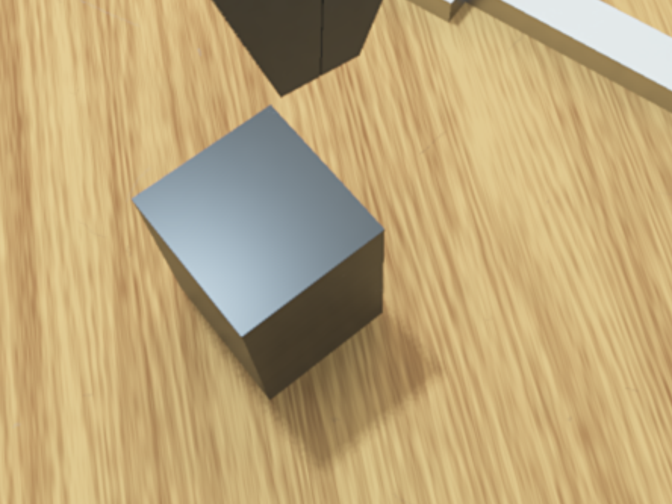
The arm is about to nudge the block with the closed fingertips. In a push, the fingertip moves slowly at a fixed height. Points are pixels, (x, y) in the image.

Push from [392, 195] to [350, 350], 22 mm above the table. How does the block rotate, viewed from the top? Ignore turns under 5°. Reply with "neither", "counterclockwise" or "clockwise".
clockwise
